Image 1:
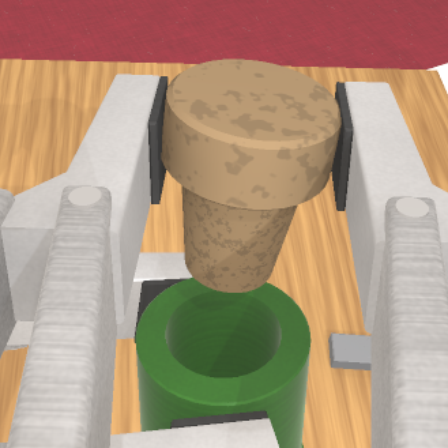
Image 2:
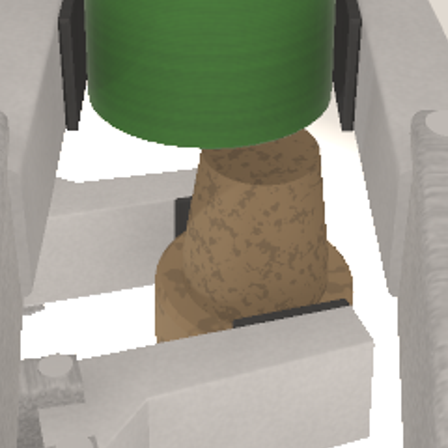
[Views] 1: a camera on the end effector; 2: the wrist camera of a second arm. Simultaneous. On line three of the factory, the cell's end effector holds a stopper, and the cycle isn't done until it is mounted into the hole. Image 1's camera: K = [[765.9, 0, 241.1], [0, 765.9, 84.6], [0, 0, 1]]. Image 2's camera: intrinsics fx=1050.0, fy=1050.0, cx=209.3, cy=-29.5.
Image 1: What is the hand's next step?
Tilt the stopper's back end 6 degrees left, pivoting on its leading end. Shift the stopper 0.0008 m left and 0.0081 m towards the camera. Then push it straight in.
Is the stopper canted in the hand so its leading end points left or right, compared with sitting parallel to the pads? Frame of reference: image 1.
left
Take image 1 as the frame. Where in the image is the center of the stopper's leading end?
x=228, y=261
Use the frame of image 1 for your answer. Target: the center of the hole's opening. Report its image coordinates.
x=223, y=331
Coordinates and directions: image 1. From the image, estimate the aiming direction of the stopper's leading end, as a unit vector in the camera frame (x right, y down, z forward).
[-0.13, 0.88, 0.46]
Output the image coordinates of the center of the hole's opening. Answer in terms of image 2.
x=209, y=90
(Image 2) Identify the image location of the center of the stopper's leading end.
x=260, y=148
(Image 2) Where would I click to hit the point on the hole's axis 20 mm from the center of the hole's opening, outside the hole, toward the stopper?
x=209, y=210
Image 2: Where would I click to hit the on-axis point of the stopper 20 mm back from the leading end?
x=255, y=252
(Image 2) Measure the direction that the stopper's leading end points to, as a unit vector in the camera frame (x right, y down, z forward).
[0.02, -0.90, -0.44]
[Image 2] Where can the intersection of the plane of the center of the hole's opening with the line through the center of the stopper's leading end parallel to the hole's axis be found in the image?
x=261, y=82
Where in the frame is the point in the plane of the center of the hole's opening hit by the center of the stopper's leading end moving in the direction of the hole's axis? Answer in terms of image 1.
x=228, y=302
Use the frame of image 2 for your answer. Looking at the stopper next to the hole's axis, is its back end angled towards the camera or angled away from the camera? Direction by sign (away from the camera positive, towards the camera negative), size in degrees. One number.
6
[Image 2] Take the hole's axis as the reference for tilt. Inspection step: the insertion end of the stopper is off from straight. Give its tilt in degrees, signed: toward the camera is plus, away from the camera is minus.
6°
